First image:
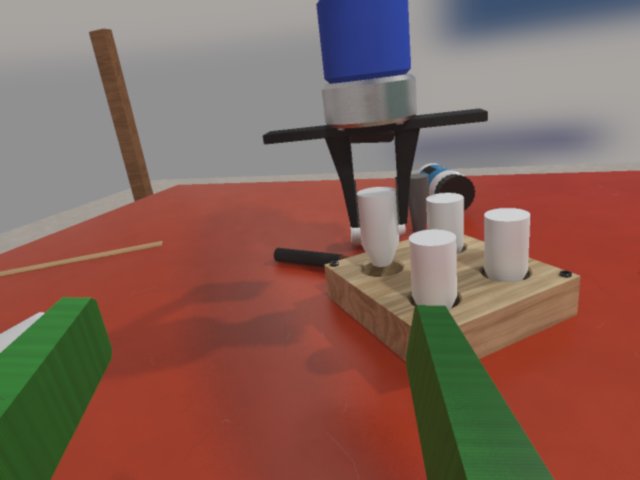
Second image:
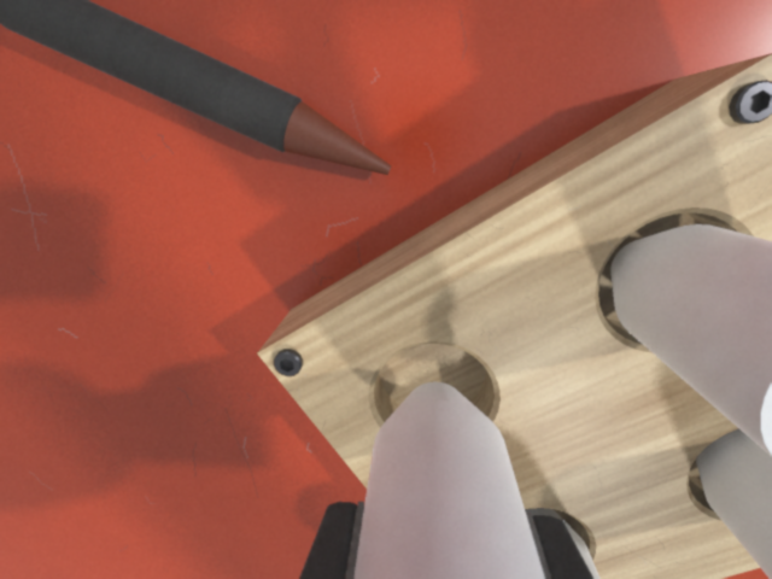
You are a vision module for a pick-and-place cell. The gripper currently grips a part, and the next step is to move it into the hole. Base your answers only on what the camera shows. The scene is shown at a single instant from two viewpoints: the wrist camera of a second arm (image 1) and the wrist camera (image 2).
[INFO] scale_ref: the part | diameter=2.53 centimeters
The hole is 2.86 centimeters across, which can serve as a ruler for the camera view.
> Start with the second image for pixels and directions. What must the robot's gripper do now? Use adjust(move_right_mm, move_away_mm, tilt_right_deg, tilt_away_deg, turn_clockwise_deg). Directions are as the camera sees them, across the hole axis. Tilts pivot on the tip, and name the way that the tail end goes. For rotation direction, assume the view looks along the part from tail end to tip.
adjust(-0.3, 0.5, 0, 0, 0)
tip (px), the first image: (381, 262)
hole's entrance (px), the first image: (381, 267)
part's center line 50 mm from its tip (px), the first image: (376, 192)
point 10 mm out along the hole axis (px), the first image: (380, 254)
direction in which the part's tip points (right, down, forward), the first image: [0.12, 0.93, 0.34]
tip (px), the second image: (435, 406)
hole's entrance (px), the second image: (433, 399)
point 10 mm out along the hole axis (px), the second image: (435, 428)
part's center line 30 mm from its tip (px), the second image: (443, 527)
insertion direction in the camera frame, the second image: [0.07, -0.34, 0.94]
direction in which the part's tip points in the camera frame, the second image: [0.08, -0.34, 0.94]
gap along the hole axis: 3 mm
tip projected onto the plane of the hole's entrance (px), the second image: (434, 398)
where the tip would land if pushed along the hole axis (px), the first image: (382, 267)
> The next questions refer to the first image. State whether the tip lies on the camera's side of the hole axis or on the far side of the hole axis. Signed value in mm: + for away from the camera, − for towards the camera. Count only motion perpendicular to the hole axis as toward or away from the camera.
0
